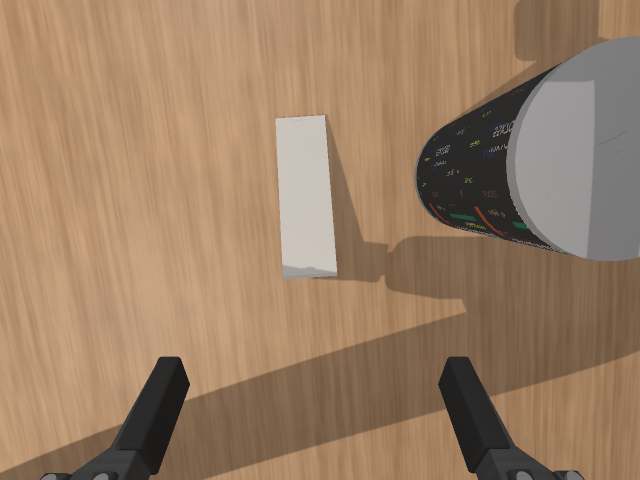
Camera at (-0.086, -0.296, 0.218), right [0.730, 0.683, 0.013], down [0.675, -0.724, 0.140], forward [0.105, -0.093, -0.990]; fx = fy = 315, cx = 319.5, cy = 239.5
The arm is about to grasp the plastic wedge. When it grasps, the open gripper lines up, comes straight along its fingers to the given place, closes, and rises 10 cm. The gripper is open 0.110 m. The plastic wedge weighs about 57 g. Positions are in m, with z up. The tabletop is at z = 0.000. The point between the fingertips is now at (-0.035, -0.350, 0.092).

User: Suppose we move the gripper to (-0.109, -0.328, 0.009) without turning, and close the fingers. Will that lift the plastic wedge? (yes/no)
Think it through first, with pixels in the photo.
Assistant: Open fingertips: (172, 207) and (340, 208)
Their height above the table: 0.009 m
Way in: clear.
The fingers overlap it by 0.026 m from their tips.
Width at the pads: 0.031 m
Once gripped, the pads press on it head-on.
Weight: about 57 g
Center of mass: (306, 215)
The pads can hold that.
Answer: yes

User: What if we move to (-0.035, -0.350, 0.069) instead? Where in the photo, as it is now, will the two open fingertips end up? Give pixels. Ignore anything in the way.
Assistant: (204, 345) and (424, 346)

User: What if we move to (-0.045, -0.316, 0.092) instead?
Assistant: (221, 299) and (485, 300)

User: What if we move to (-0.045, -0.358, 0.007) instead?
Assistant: (218, 302) and (376, 302)

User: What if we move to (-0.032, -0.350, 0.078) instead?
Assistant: (203, 359) and (435, 359)

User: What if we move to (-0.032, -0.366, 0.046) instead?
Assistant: (206, 348) and (396, 348)

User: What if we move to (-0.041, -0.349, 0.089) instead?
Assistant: (180, 356) and (432, 356)

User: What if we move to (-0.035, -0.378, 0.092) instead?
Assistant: (145, 414) and (397, 413)

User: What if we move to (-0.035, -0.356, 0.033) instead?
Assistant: (219, 324) and (397, 324)
